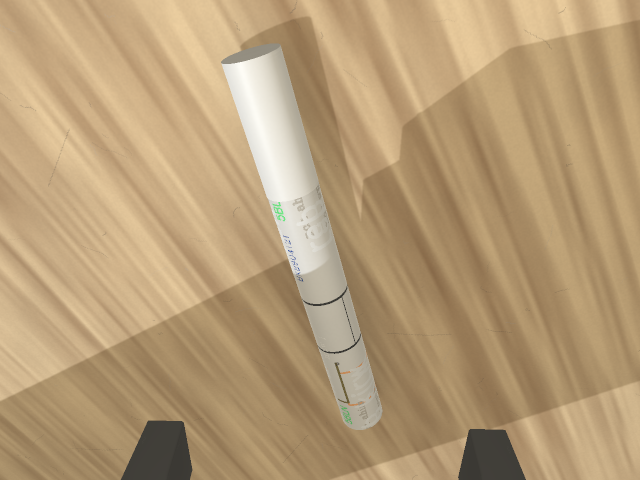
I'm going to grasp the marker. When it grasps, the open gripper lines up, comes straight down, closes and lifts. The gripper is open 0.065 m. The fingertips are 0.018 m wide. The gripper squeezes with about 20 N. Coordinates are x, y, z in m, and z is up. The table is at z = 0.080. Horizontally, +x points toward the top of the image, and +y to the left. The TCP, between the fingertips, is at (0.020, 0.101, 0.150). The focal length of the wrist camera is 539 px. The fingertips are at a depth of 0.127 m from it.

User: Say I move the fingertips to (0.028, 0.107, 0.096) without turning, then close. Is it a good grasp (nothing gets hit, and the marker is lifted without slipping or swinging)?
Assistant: No.

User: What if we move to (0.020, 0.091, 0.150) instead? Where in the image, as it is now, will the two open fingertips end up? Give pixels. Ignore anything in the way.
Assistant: (229, 448) and (505, 456)

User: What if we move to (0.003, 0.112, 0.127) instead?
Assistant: (176, 417) and (399, 423)

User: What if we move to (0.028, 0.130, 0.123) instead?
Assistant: (104, 342) and (341, 348)

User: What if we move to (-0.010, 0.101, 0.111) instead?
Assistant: (230, 404) and (428, 409)

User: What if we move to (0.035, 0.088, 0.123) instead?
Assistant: (256, 325) and (501, 331)
